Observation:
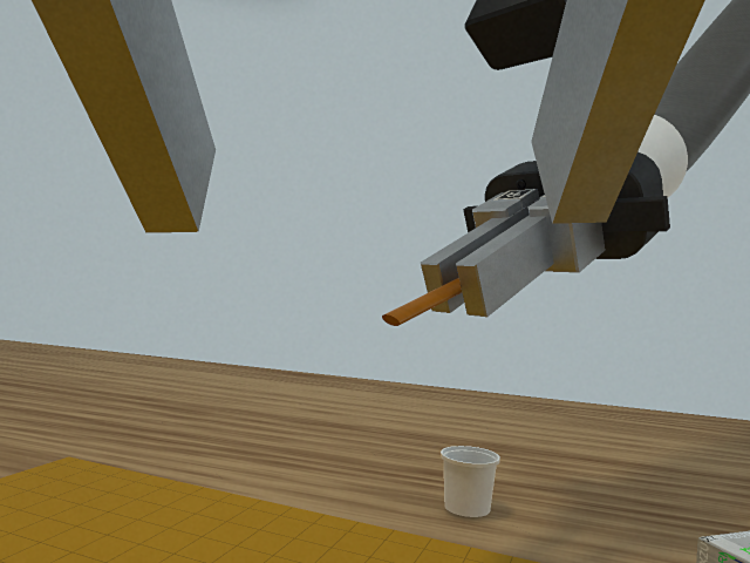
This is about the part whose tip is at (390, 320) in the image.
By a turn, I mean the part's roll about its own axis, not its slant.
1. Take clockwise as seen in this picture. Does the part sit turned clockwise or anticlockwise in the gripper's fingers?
clockwise
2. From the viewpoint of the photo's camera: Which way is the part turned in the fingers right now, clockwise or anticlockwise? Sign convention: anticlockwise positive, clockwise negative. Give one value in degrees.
-12
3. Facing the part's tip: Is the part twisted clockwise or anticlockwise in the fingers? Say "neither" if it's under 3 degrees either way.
clockwise
